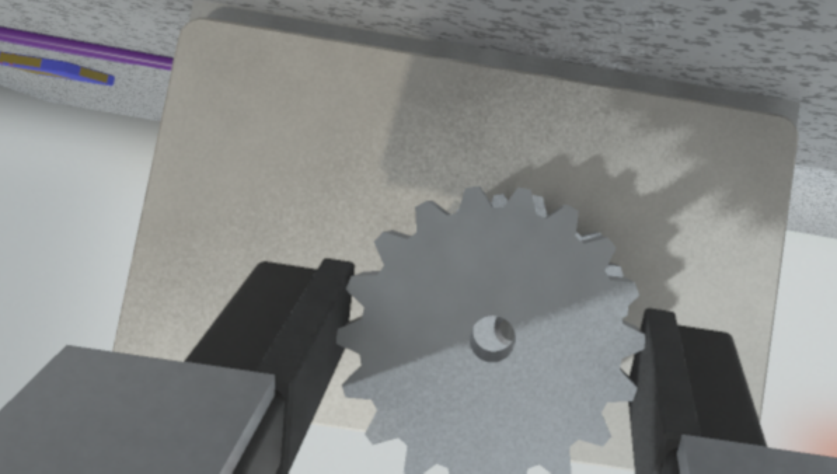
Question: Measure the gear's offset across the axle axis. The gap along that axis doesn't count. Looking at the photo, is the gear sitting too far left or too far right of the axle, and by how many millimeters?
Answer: Too far left, 3 mm
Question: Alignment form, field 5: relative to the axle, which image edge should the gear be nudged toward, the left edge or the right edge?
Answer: Right edge
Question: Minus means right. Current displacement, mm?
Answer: 3 mm
